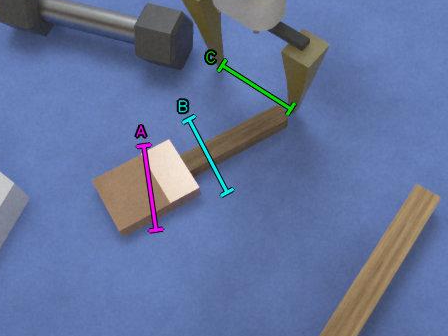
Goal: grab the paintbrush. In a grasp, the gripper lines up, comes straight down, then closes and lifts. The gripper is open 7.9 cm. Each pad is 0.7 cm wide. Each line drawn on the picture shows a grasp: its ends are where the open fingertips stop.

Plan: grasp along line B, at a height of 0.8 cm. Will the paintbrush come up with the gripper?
Yes
